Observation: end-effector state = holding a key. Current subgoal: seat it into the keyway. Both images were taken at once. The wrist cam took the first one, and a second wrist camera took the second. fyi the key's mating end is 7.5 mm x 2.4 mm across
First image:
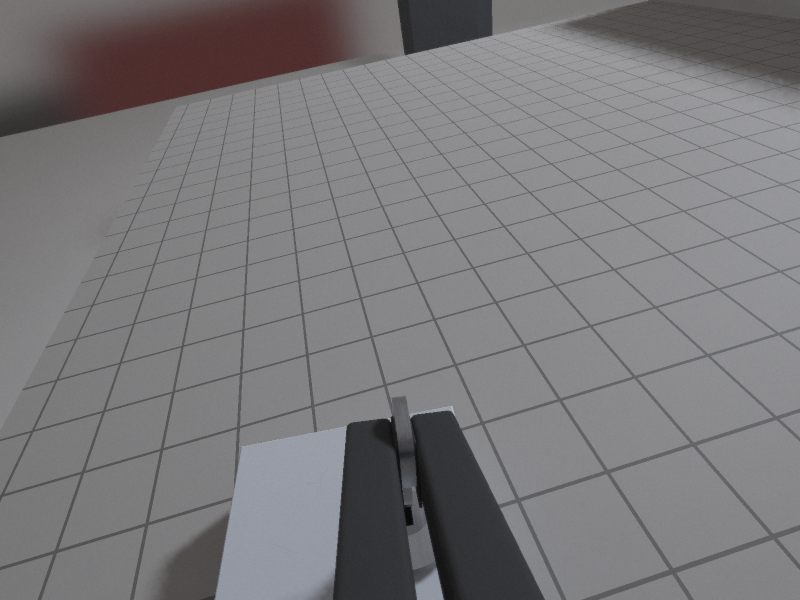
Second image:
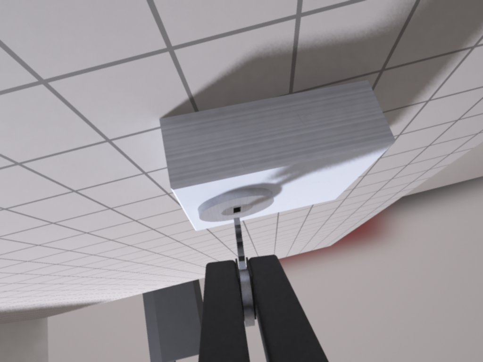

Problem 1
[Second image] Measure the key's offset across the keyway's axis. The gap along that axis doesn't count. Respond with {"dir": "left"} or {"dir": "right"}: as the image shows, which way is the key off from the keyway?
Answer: {"dir": "left"}
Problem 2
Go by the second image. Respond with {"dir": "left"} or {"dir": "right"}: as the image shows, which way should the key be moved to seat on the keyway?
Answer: {"dir": "right"}
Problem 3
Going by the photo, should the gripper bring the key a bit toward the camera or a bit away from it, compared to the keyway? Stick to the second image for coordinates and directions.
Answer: A bit toward the camera, 0.7 mm.
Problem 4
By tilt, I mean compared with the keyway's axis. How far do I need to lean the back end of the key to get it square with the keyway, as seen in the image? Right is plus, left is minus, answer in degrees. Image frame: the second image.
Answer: 6°
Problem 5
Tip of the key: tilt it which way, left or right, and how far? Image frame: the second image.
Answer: 6° to the left
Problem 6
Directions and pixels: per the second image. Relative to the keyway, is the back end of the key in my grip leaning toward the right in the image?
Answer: No
